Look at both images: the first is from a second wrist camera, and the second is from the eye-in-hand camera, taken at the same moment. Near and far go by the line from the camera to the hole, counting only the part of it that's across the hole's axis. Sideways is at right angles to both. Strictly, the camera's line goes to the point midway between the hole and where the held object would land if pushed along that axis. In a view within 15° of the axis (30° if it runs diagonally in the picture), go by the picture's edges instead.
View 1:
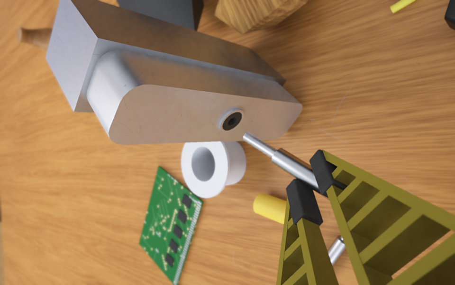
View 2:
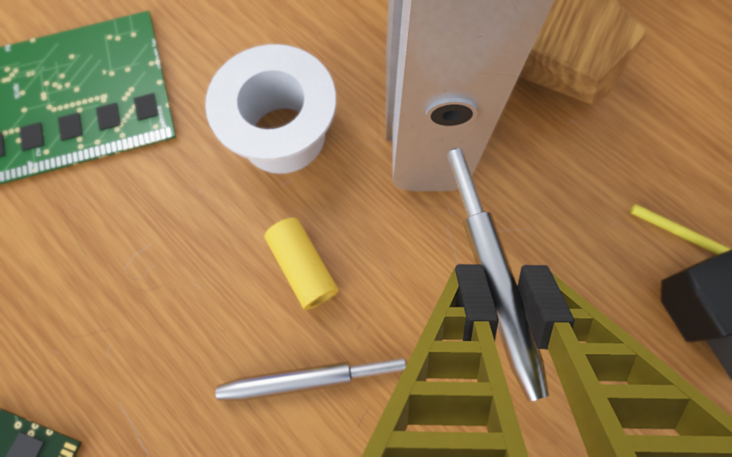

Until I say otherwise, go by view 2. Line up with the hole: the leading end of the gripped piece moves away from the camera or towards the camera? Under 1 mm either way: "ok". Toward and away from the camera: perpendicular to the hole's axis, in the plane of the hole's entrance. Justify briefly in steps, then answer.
View 2: tip at (454, 150), hole at (451, 115)
View 1: tip at (245, 135), hole at (232, 121)
Let g be the gap along the axis, d the offset away from view 2's camera, and s the offset to the right in view 2
s ≈ 0.3 mm
In view 2 it looks 8.5 mm out along the axis: 0.87 g + 0.5 d = 8.5
In view 1 it looks 0.1 mm across the axis (right is positive): 0.62 d + 0.79 s = 0.1
Solving: g = 9.9 mm, d = -0.2 mm
Final answer: ok
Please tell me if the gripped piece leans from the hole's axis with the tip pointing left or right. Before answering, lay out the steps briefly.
Tip at (454, 150)
50 mm back along its center line: (523, 355)
If it were straight, that would be at (463, 362)
The difference has a component of 61.6 px right
At about 4.8 px/mm, that's 61.6 / 4.8 = 12.8 mm
Its tail end leans asin(12.8 / 50) = 15° that way, so its tip points left
Final answer: left
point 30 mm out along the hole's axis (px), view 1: (275, 169)
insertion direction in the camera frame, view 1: [-0.56, -0.67, 0.49]
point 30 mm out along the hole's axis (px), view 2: (456, 229)
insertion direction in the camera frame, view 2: [0.01, -0.95, 0.30]
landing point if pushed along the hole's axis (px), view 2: (452, 115)
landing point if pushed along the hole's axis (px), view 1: (232, 120)
